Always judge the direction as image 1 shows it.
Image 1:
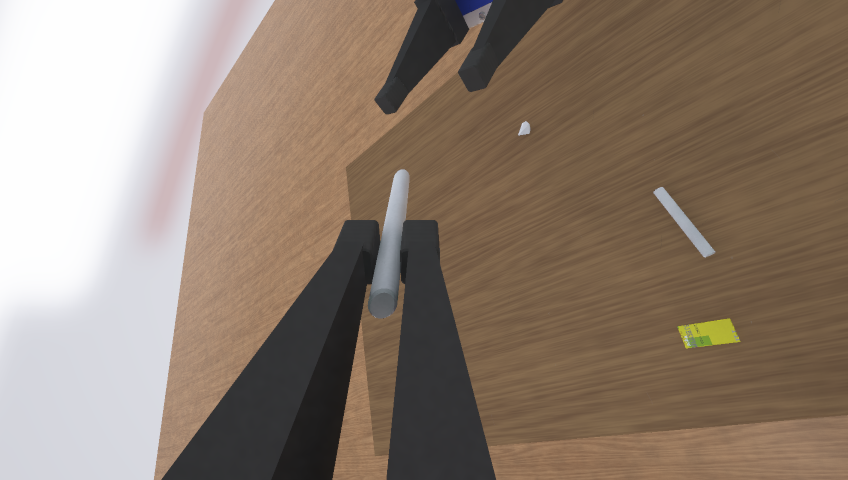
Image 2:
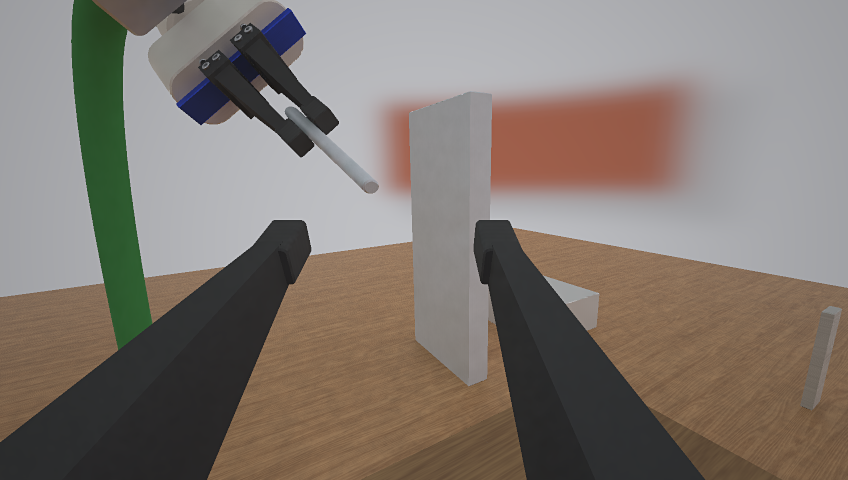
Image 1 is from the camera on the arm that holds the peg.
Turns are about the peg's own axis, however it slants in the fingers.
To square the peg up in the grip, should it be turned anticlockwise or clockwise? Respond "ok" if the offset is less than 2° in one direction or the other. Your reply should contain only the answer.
Anticlockwise
